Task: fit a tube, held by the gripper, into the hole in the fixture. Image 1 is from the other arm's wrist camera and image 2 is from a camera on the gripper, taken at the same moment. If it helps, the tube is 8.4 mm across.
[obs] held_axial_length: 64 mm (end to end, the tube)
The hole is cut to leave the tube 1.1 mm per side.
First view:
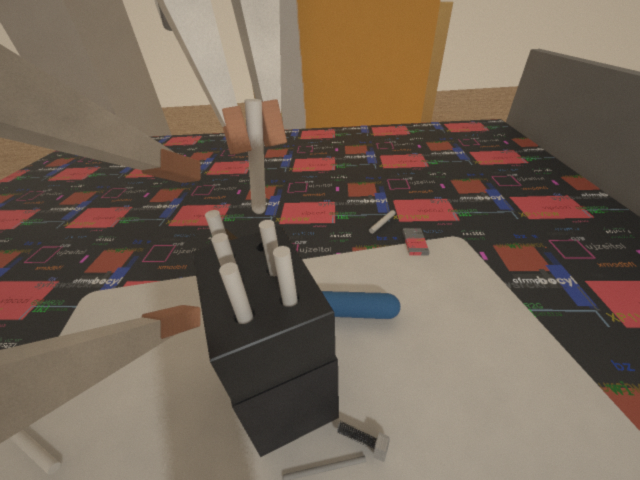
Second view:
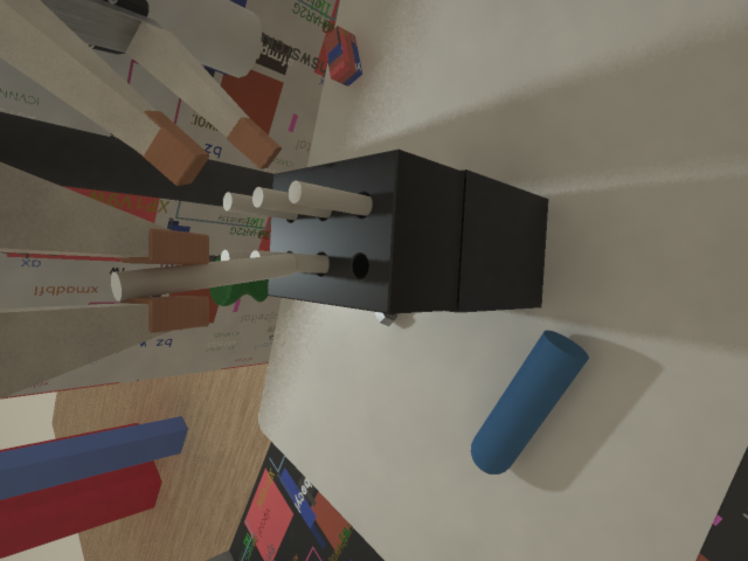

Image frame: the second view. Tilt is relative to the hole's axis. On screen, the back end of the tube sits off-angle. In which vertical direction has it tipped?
Down
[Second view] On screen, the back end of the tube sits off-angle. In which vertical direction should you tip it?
Up
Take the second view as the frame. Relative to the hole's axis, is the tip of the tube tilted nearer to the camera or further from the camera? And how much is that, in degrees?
2° further
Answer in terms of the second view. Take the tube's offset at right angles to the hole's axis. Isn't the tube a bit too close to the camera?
No
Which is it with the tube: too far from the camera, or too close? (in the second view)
Too far from the camera, 5 mm.
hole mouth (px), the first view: (264,245)
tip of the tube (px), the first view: (259,213)
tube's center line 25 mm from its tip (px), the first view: (257,174)
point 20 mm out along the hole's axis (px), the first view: (259,222)
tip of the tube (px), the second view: (295,264)
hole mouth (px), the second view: (359,266)
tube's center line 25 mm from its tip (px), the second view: (238,271)
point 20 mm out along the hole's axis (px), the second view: (323,264)
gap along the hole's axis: 30 mm
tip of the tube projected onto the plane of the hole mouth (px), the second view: (351,267)
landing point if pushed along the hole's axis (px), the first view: (266,249)
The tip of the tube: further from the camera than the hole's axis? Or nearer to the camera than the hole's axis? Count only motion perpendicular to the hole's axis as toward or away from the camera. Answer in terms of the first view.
nearer
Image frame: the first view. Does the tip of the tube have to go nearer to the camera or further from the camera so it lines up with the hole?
further
